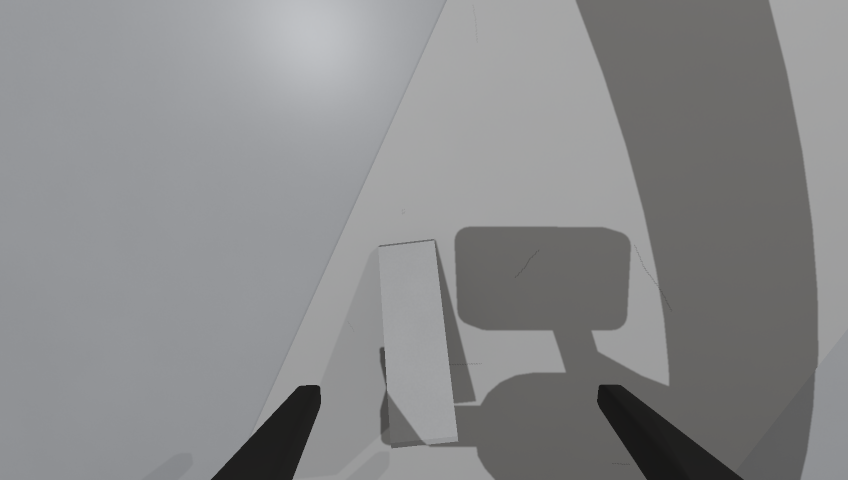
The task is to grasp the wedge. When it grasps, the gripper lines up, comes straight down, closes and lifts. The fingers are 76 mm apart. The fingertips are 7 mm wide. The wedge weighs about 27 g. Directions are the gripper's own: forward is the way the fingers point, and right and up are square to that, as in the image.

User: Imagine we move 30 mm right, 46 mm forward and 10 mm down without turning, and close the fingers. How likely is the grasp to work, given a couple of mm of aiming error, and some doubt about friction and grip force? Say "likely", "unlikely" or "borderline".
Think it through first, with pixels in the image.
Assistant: Open fingertips: (428, 345) and (618, 344)
Their height above the table: 9 mm
Way in: a finger hits the wedge at (427, 384).
Answer: unlikely

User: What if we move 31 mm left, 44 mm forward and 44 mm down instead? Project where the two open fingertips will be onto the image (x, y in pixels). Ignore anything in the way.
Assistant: (280, 424) and (464, 424)

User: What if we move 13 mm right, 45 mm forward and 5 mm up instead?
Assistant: (385, 311) and (581, 311)

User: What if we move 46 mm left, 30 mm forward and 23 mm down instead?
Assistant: (217, 400) and (427, 400)

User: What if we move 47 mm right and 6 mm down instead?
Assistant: (492, 414) and (764, 414)

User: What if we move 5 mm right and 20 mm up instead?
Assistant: (336, 328) and (625, 328)

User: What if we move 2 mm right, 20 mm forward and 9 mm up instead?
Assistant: (341, 330) and (579, 330)

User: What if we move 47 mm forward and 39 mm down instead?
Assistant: (355, 409) and (538, 408)

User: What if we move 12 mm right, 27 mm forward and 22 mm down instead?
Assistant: (379, 403) and (591, 402)
